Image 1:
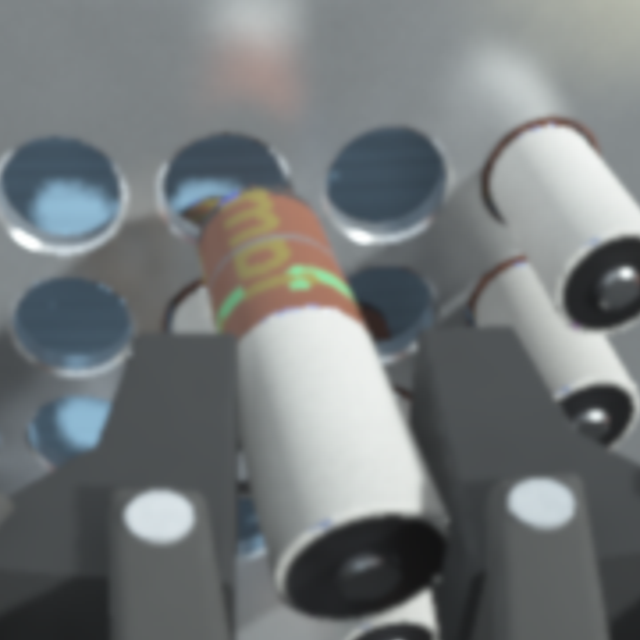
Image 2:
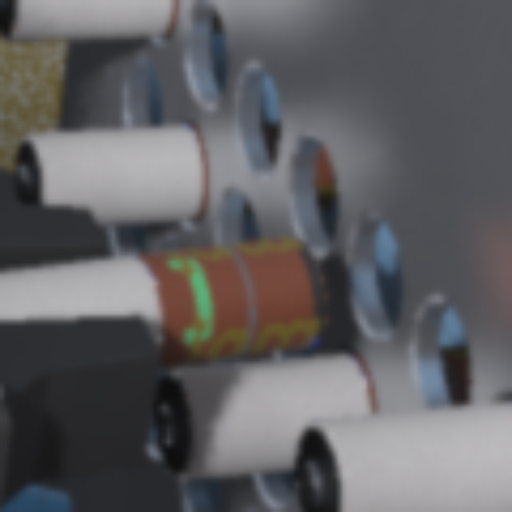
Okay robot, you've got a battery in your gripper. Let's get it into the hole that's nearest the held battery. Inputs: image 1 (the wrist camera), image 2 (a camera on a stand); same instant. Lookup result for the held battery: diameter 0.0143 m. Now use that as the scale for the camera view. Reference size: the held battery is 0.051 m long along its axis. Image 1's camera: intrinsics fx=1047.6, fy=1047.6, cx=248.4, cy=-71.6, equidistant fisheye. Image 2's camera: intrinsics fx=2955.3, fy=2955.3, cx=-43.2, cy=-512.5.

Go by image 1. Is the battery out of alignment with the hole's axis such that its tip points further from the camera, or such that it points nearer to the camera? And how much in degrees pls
nearer, 1°
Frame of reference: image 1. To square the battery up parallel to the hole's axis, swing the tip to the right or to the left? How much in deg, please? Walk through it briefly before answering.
Tip at (258, 238)
50 mm back along its center line: (367, 570)
If it were straight, that would be at (313, 574)
The difference has a component of 54.5 px to the right
At about 13.27 px/mm, that's 54.5 / 13.27 = 4.1 mm
Its back end leans asin(4.1 / 50) = 5° that way, so its tip points to the left
Answer: right, 5°
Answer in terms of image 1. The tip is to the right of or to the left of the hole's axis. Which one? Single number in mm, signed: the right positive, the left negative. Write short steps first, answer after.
Tip at (258, 238), hole at (224, 193)
Gap along the axis ≈ 12.0 mm
Pushed straight in, it lands at (250, 187)
Its miss has a component of 26.8 px to the right
Scale that way ≈ 8.02 px/mm
Offset = 26.8 / 8.02 = 3.3 mm
Answer: +3.3
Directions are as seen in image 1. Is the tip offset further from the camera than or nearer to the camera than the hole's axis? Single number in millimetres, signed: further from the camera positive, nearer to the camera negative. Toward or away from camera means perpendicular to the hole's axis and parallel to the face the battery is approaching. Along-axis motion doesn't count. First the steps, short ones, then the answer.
Image 1: tip at (258, 238), hole at (224, 193)
Image 2: tip at (302, 291), hole at (373, 276)
Let g be the gap along the axis, d the offset away from image 1's camera, and s the offset to the right in image 1
s ≈ 3.3 mm
In image 1 it looks 5.6 mm out along the axis: 0.5 g + 0.87 d - 0.02 s = 5.6
In image 2 it looks 9.6 mm out along the axis: 0.91 g + 0.2 d - 0.38 s = 9.6
Solving: g = 12.0 mm, d = -0.4 mm
Answer: -0.4
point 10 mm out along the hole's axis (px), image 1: (229, 235)
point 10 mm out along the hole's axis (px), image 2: (305, 281)
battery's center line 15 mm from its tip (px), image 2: (200, 304)
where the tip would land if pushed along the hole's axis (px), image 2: (384, 285)
